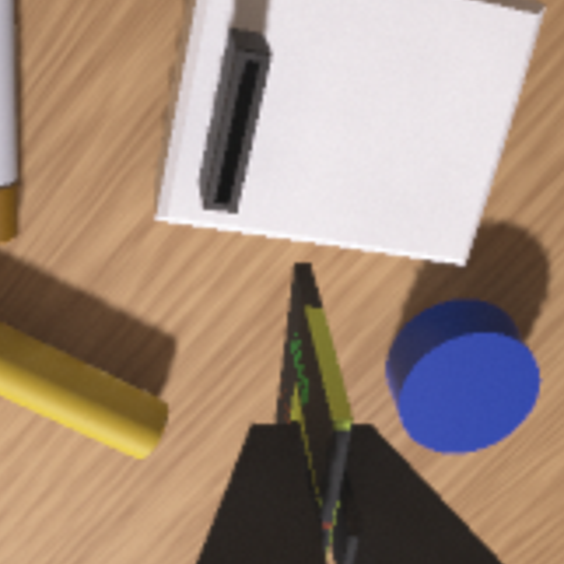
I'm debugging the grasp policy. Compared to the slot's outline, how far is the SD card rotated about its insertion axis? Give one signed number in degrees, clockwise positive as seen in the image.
-7°

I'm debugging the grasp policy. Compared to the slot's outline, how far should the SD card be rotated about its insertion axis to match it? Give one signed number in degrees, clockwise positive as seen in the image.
7°

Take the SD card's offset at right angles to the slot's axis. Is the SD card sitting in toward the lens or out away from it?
out
